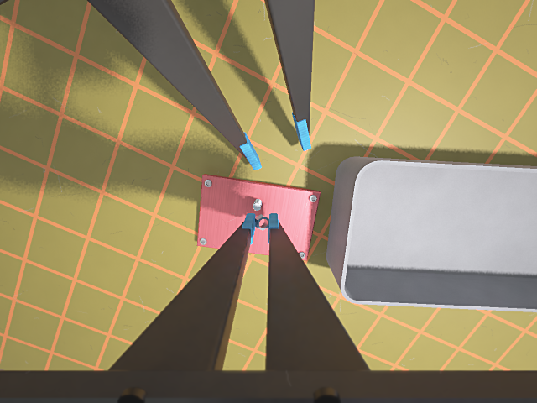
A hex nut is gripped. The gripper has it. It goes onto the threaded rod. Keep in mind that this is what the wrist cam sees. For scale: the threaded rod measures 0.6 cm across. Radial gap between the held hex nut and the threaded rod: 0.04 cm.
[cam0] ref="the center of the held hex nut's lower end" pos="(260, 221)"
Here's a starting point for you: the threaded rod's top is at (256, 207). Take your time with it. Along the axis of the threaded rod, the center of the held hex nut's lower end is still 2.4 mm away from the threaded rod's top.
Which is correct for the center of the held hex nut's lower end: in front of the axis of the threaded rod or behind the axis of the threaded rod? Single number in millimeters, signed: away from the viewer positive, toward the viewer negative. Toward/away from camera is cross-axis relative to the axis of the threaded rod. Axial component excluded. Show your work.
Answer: Leading end at (260, 221), threaded rod at (256, 207)
Gap along the axis ≈ 2.4 mm
Pushed straight on, it lands at (260, 220)
Its miss has a component of 12.2 px away from the viewer
Scale that way ≈ 1.3 px/mm
Offset = 12.2 / 1.3 = 9.4 mm
=> +9.4

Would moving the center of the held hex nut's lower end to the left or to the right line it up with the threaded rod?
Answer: Left

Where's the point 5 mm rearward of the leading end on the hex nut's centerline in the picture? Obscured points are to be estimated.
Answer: (263, 223)

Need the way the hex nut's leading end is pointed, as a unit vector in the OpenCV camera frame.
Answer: [-0.48, -0.23, 0.85]

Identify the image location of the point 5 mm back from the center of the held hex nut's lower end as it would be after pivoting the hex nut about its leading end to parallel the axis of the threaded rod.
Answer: (260, 223)

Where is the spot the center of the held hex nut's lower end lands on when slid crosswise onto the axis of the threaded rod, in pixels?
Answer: (256, 208)
